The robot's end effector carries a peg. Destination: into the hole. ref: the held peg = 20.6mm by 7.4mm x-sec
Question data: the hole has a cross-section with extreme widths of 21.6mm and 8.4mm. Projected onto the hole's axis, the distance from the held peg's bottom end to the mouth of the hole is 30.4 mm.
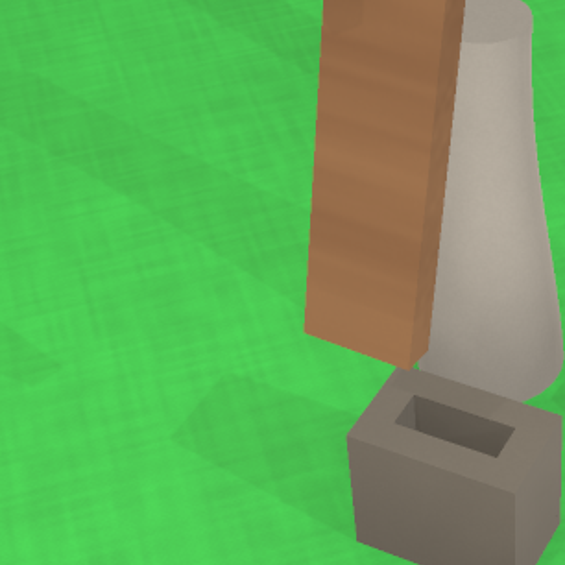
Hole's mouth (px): (454, 425)
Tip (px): (365, 341)
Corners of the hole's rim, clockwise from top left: (413, 394), (515, 428), (496, 458), (393, 423)
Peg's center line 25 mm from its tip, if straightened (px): (356, 229)
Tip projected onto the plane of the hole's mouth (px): (376, 462)
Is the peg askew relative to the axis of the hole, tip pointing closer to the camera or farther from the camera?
Closer
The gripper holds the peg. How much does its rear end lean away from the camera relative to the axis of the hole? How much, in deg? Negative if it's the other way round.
9
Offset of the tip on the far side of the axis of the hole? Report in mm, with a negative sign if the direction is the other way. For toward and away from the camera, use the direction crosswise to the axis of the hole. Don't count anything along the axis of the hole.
-8.1
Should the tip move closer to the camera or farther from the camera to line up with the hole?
Farther
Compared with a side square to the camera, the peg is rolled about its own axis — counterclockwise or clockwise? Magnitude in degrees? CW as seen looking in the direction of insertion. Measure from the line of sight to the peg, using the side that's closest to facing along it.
26 deg clockwise
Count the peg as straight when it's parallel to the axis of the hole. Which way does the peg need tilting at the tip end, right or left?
Right
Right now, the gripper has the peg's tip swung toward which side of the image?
Left
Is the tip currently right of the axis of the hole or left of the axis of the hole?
Left
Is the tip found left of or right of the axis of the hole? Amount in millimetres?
15.1 mm left
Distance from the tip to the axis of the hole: 17.1 mm
